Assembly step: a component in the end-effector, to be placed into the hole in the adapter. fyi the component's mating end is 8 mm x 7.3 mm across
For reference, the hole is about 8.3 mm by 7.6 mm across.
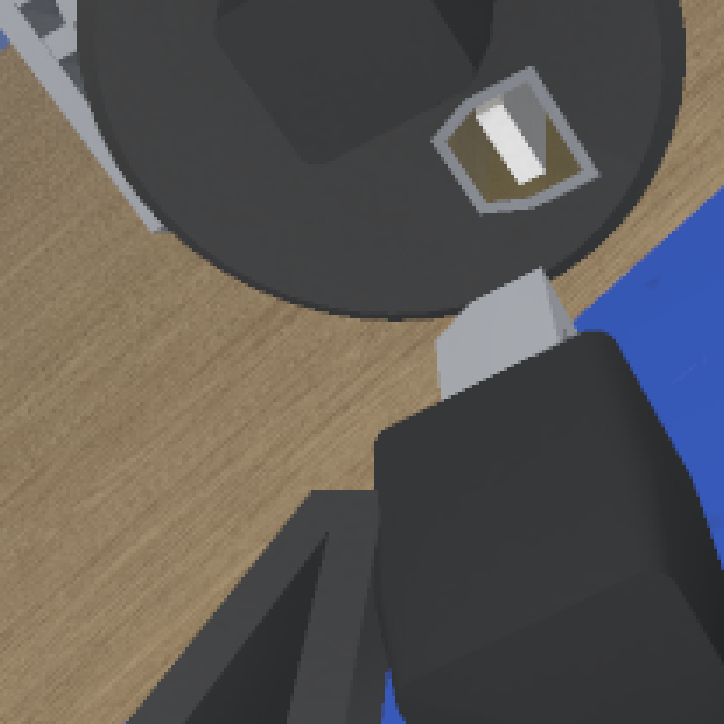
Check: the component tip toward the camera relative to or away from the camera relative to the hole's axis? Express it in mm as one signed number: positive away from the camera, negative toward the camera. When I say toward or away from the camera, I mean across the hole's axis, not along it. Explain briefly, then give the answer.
Tip at x=514, y=348, hole at x=510, y=149
Gap along the axis ≈ 28.7 mm
Pushed straight in, it lands at x=524, y=130
Its miss has a component of 20.4 px toward the camera
Scale that way ≈ 12.38 px/mm
Offset = 20.4 / 12.38 = 1.6 mm
Final answer: -1.6

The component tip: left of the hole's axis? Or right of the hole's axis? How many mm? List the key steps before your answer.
Tip at x=514, y=348, hole at x=510, y=149
Gap along the axis ≈ 28.7 mm
Pushed straight in, it lands at x=524, y=130
Its miss has a component of 12.7 px right
Scale that way ≈ 13.76 px/mm
Offset = 12.7 / 13.76 = 0.9 mm
Final answer: right, 0.9 mm

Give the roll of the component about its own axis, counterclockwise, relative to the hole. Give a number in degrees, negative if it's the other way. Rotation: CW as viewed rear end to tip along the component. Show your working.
Across its tip, its midline runs from x=458, y=376 to x=571, y=320
Matched to the hole, that would run from x=460, y=378 to x=569, y=317
So it's rolled about 3° clockwise
Final answer: -3

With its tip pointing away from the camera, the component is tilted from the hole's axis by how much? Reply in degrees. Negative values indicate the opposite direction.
5

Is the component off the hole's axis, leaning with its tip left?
yes

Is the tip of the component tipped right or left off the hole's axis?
left

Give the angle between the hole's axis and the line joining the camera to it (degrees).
26°

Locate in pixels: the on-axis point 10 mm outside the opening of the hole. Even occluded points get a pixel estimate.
x=506, y=215

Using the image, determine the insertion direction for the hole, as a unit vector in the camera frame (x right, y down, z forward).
[0.00, -0.50, 0.87]

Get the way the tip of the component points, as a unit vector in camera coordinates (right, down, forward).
[-0.11, -0.43, 0.90]
